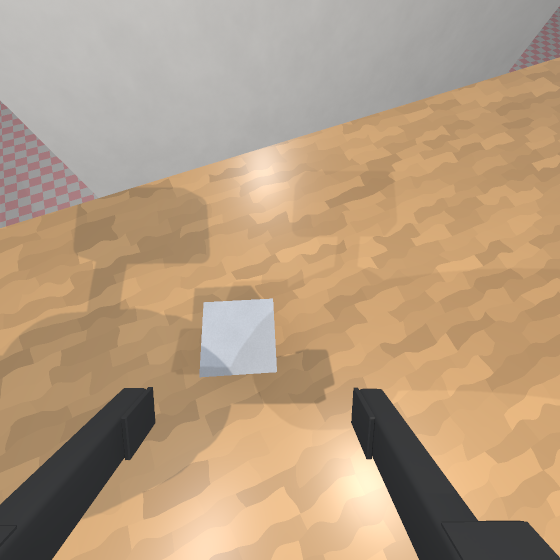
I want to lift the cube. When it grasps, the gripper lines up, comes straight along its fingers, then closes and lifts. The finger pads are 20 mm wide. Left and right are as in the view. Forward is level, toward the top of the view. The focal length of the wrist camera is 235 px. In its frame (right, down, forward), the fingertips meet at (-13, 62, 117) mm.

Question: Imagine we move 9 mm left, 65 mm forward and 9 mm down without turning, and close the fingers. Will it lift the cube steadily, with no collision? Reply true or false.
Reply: true

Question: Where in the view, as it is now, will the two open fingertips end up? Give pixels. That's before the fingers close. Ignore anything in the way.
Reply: (167, 286) and (321, 288)

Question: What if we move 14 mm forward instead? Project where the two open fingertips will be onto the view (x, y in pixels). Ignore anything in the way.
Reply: (159, 373) and (349, 373)

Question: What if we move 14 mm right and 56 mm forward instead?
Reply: (198, 296) and (365, 297)
